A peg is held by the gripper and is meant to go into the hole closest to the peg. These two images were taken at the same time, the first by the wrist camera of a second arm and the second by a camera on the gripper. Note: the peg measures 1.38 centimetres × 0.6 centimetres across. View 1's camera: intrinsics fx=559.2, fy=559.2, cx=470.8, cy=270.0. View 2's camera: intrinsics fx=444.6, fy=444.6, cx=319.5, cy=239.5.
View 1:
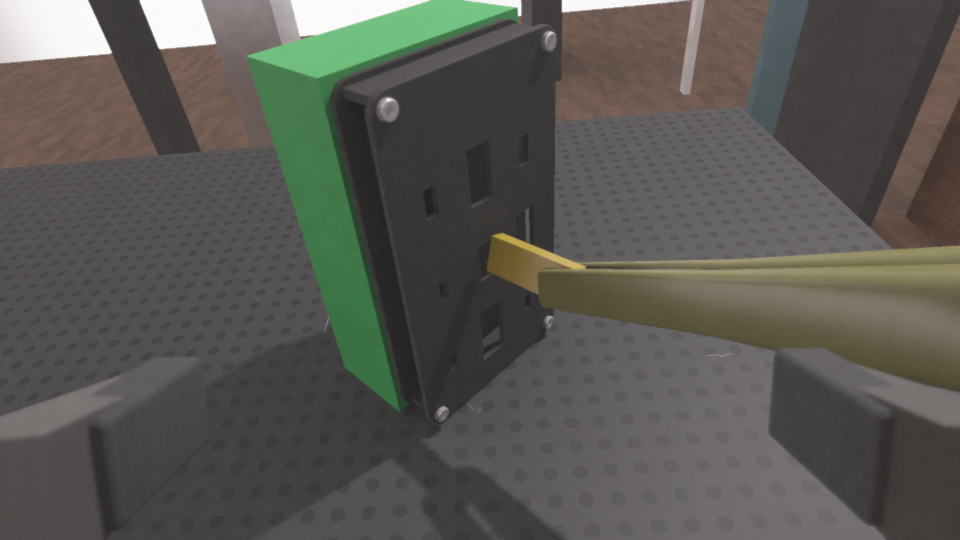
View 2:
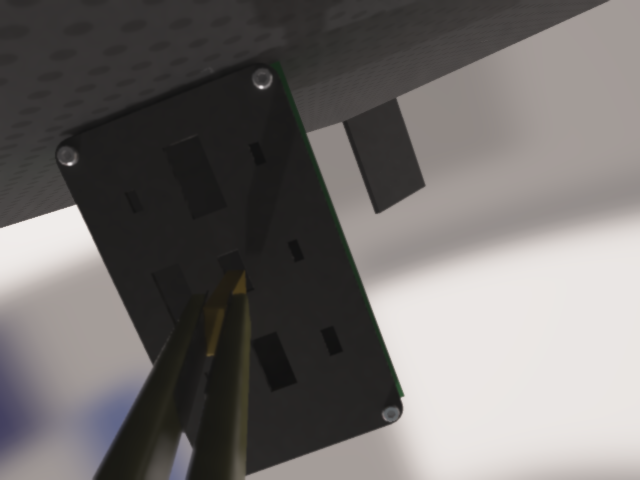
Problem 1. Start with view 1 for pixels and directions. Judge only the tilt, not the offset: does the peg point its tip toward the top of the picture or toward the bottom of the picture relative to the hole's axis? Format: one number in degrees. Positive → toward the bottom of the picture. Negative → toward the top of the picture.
2
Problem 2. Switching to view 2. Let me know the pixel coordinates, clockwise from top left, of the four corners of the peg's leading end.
[229, 271], [243, 270], [245, 306], [231, 306]
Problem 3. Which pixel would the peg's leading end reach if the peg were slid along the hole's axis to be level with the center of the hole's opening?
[238, 286]
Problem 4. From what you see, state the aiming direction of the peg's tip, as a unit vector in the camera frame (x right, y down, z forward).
[-0.02, -0.20, 0.98]
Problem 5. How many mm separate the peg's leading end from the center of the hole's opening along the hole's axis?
3 mm
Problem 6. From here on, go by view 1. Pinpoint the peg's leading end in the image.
[493, 251]
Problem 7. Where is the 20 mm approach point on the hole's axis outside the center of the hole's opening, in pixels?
[528, 280]
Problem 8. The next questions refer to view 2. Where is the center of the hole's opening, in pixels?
[235, 273]
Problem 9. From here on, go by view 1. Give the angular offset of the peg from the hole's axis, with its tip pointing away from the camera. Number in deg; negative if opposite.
1
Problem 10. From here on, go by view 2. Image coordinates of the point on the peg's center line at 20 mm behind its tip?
[227, 309]
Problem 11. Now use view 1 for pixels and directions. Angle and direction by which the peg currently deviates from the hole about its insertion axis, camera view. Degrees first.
20° clockwise
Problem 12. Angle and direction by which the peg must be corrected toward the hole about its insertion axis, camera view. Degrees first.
20° counterclockwise
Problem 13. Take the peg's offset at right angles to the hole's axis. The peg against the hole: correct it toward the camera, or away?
away
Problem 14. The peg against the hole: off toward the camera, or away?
toward the camera
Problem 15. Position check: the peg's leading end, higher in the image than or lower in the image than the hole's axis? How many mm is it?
4 mm higher
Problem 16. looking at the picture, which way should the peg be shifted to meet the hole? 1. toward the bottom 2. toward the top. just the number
1
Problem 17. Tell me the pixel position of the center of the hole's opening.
[487, 260]
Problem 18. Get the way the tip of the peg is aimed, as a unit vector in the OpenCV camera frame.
[-0.72, -0.34, 0.60]
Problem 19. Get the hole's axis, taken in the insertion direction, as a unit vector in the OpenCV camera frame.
[-0.72, -0.37, 0.59]
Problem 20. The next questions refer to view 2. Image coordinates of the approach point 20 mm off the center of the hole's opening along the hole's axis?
[225, 288]
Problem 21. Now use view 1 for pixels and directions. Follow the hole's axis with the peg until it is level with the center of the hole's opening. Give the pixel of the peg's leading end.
[487, 248]
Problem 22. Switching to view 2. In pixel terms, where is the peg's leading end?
[237, 288]
